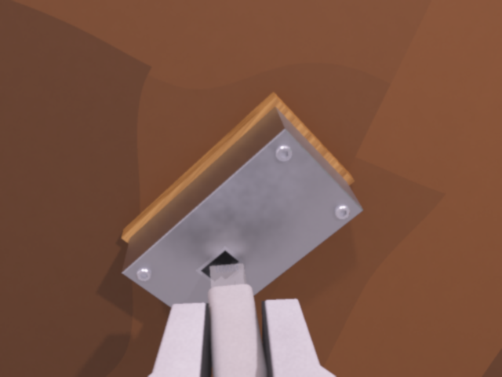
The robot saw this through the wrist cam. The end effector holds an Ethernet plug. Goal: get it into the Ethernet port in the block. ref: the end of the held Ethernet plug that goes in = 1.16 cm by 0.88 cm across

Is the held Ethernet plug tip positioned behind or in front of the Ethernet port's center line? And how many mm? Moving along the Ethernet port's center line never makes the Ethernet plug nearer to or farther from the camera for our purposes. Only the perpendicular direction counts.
behind, 0.9 mm
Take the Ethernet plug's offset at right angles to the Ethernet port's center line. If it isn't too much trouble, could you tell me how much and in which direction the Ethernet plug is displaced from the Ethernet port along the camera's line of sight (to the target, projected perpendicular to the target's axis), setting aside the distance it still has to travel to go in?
0.9 mm away from the camera
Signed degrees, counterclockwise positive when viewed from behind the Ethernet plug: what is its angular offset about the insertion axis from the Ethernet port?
-41.8
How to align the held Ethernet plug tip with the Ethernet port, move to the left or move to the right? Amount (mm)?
left, 2.3 mm
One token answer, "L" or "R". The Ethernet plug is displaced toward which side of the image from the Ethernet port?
R
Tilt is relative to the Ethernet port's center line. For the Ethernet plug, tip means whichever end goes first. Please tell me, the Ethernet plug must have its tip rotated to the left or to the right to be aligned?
To the right.
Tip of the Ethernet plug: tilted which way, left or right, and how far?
1.6° to the left
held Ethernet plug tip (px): (226, 271)
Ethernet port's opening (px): (219, 266)
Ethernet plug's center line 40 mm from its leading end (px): (238, 363)
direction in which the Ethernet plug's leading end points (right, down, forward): [-0.12, -0.48, 0.87]
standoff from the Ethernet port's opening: 2.4 mm
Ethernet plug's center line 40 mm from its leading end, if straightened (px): (233, 362)
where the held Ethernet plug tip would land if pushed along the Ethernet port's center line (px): (226, 267)
